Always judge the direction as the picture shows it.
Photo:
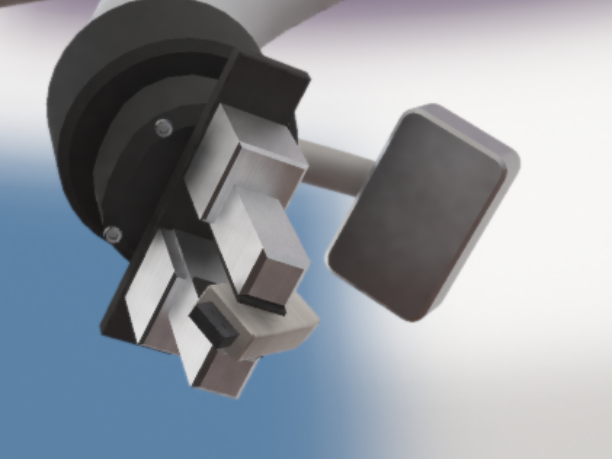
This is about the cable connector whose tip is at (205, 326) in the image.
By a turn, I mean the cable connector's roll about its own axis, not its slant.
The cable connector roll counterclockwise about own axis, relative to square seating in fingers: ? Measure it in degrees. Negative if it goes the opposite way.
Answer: -10
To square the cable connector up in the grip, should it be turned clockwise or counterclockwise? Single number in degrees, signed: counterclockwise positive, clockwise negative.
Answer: 10
